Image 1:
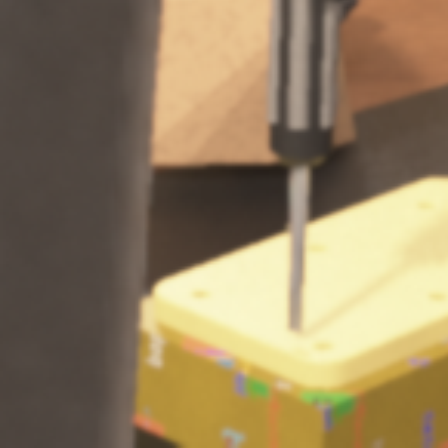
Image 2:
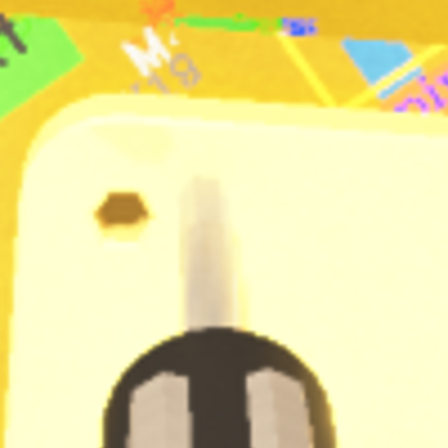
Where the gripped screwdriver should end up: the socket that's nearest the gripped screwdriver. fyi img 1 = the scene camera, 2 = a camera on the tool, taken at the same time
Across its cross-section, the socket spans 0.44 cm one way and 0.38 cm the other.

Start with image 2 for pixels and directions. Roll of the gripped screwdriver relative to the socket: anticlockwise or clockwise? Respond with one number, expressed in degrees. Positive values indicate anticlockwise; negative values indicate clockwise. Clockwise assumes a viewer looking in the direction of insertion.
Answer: -1

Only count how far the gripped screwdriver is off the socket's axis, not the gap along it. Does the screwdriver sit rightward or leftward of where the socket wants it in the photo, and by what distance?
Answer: Rightward, 6.0 mm

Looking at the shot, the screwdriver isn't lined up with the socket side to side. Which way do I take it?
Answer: Left

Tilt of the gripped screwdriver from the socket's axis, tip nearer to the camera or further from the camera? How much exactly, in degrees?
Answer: 2° nearer

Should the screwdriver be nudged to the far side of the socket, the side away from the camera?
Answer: Yes

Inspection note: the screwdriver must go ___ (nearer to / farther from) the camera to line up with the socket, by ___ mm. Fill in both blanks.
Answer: Farther from, 2.5 mm

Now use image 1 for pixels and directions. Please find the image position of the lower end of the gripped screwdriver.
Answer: (294, 330)

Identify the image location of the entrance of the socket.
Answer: (323, 345)

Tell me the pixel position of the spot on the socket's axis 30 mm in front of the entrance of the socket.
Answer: (325, 217)

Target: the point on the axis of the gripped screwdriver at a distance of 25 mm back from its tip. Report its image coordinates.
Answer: (298, 222)

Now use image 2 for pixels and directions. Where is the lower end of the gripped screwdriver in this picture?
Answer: (203, 196)

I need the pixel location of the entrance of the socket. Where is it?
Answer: (122, 218)

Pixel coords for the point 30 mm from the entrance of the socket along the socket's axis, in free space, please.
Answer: (118, 364)

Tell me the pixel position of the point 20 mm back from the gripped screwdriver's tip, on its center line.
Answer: (209, 298)

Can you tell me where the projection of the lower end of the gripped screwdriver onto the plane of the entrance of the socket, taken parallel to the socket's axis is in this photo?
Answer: (203, 185)

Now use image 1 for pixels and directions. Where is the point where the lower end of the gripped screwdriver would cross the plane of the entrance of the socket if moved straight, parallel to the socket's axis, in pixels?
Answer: (294, 341)

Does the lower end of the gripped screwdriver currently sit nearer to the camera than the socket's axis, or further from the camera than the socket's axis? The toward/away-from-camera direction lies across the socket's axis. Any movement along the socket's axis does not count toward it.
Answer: Further

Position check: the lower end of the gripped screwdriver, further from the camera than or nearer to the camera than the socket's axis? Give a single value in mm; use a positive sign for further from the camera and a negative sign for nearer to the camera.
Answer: 1.8

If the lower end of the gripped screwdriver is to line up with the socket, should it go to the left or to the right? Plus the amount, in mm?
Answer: 6.2 mm right

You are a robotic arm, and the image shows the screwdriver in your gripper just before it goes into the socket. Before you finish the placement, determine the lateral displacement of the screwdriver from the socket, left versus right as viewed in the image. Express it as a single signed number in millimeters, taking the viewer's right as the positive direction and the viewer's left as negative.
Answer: -6.2 mm
